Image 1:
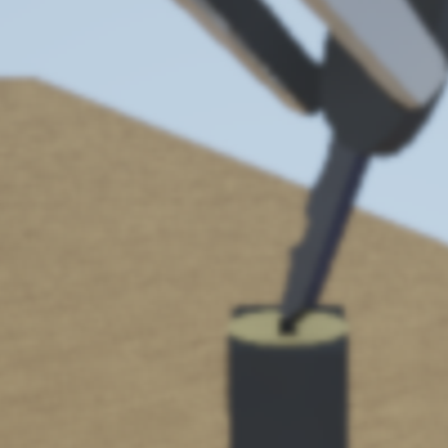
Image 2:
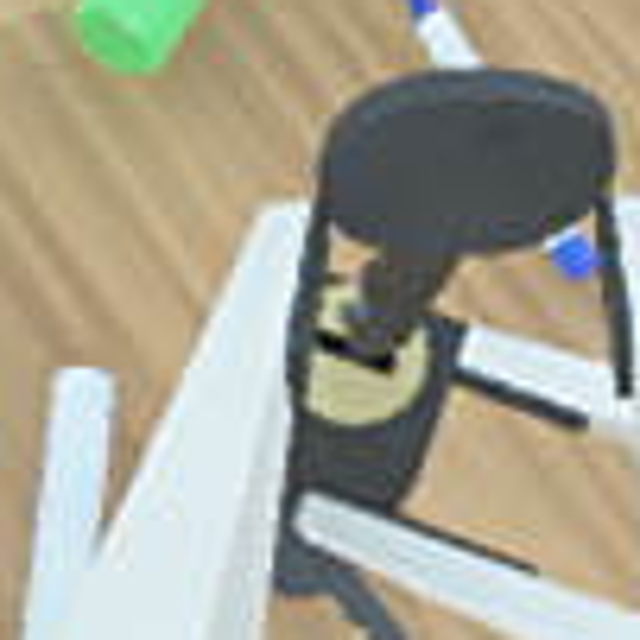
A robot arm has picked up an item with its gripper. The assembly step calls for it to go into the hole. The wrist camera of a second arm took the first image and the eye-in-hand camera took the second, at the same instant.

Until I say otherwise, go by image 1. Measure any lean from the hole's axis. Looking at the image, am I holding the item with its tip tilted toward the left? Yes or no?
Yes
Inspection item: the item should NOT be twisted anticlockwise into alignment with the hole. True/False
True
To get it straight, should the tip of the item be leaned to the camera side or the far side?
Lean it 6° to the camera side.
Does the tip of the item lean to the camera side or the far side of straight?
It leans to the far side, by 6°.
